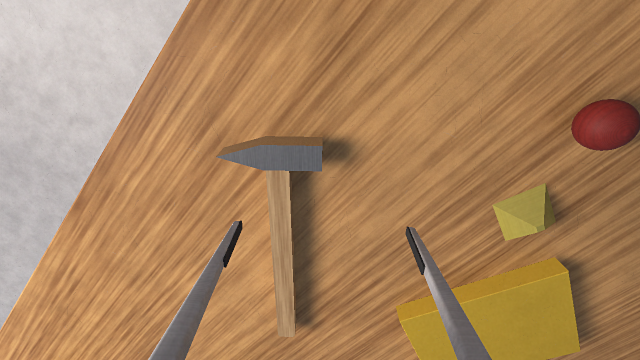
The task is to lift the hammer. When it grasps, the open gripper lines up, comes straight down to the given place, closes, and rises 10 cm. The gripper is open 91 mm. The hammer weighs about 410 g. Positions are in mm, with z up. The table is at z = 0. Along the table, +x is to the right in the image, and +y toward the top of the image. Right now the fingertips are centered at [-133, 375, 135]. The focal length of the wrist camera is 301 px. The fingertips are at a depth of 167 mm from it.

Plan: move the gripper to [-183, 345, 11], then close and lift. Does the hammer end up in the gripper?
Yes.

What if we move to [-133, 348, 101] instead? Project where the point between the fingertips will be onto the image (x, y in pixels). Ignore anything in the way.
[324, 230]

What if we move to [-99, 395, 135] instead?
[389, 196]

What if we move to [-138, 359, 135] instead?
[315, 250]

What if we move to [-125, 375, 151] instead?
[338, 246]
